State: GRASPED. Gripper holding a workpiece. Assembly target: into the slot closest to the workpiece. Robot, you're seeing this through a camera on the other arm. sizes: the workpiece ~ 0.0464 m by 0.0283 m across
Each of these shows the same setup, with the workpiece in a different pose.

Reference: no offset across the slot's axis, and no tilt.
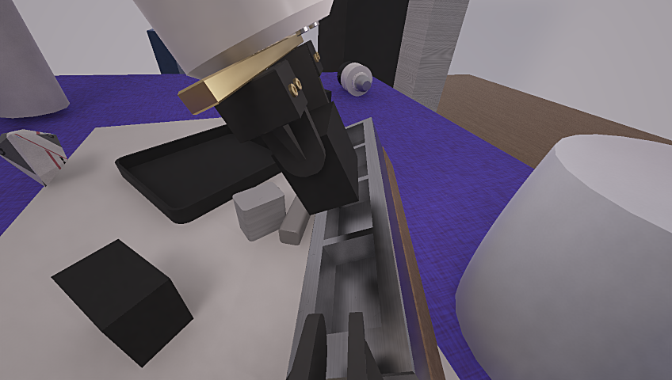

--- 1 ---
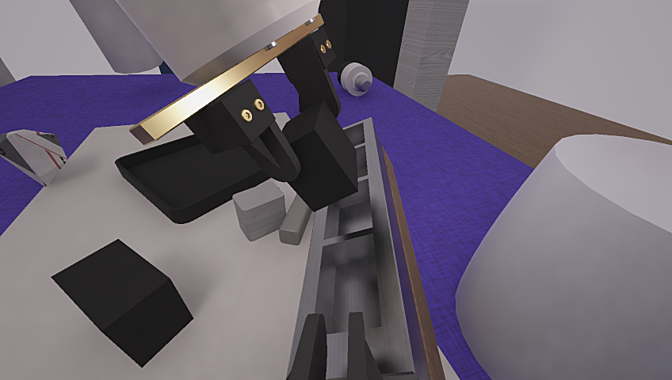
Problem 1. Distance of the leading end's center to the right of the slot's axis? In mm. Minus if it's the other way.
1.9
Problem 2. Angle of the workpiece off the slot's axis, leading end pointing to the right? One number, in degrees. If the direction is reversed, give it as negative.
9
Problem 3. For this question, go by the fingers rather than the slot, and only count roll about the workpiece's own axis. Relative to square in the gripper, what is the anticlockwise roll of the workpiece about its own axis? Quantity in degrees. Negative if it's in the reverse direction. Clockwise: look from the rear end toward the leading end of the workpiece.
21
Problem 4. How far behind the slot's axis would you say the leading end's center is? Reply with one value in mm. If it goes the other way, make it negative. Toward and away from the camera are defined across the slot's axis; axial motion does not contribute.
2.9
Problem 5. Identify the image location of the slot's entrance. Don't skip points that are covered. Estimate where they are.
[348, 206]
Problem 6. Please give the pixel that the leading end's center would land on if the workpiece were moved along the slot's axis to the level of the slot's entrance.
[349, 202]
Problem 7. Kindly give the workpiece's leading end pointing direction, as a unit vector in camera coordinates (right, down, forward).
[0.54, 0.70, 0.48]
